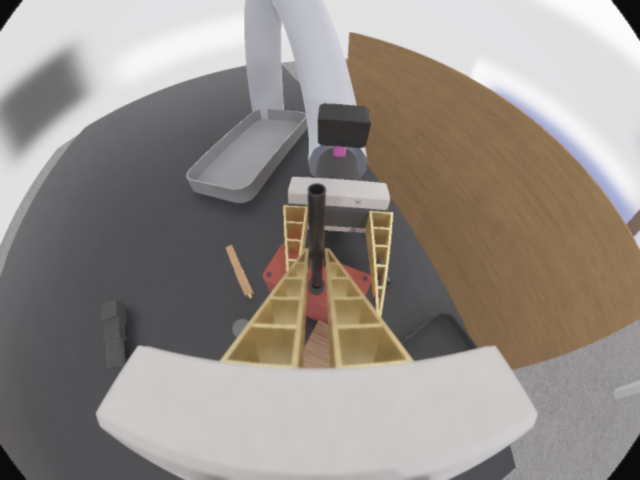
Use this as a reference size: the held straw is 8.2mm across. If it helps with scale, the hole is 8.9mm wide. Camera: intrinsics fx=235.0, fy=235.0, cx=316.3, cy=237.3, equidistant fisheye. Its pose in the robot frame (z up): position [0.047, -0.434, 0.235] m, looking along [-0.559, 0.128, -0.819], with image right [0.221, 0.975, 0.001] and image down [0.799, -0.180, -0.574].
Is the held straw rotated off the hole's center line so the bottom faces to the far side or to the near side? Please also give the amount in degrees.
0°
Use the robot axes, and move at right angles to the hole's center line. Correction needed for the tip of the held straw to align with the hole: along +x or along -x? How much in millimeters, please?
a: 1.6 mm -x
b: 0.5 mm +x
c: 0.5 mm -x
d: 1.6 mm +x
a
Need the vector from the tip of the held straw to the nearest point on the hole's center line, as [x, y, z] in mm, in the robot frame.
[-1.6, 0.2, 0.0]
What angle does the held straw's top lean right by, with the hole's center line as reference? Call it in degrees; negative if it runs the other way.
0
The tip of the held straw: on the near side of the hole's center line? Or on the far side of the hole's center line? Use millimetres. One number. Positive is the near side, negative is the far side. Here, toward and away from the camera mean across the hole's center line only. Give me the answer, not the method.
1.6
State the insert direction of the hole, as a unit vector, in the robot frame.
[0.00, 0.00, -1.00]
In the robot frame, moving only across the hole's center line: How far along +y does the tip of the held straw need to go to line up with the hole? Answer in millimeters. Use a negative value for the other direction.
0.2
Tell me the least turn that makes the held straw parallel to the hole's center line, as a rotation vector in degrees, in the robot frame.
[0, 0, 0]
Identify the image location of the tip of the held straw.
(316, 282)
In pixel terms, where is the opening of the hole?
(316, 283)
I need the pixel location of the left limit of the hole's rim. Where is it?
(310, 283)
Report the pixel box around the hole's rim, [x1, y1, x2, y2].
[310, 278, 322, 288]
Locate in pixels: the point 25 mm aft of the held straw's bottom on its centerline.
(316, 266)
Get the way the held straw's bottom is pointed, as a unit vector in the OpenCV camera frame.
[0.00, 0.57, 0.82]
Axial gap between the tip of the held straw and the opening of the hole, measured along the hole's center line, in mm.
6.8 mm
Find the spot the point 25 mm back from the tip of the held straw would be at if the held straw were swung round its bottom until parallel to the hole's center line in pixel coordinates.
(316, 266)
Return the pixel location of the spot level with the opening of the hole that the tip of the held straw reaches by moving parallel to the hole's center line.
(316, 285)
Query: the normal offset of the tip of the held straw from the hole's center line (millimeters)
1.6 mm
